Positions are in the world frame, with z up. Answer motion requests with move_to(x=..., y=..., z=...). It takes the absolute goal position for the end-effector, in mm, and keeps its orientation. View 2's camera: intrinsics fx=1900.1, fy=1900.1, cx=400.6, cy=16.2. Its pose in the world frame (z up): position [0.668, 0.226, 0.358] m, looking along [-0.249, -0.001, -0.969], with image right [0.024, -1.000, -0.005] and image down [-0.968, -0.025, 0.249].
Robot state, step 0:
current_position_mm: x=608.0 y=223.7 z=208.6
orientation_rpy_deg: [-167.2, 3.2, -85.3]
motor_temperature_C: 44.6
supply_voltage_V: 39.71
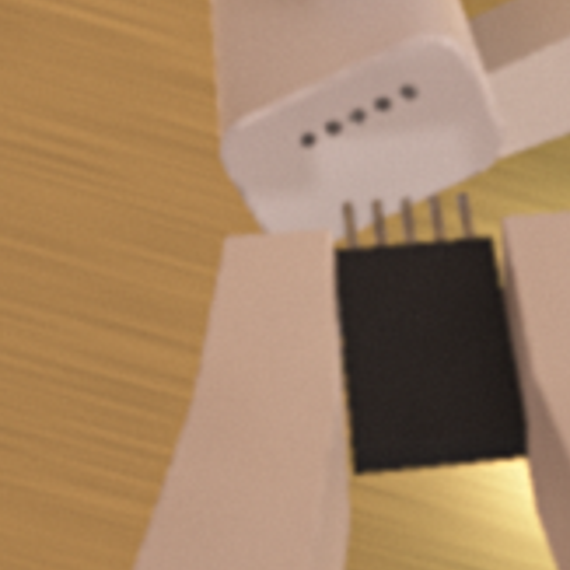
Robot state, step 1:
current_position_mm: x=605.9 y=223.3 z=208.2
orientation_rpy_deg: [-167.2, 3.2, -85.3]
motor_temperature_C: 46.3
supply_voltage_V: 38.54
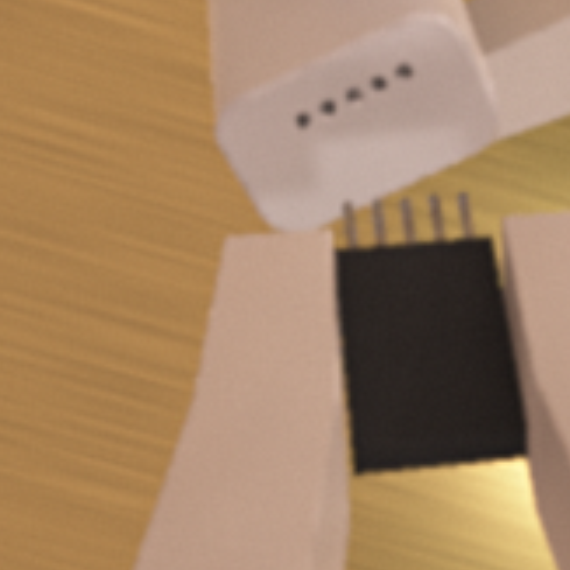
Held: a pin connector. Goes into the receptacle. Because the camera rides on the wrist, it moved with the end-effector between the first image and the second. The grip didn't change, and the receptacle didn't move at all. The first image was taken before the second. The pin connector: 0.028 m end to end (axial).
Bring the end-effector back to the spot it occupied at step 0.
move_to(x=608.0, y=223.7, z=208.6)
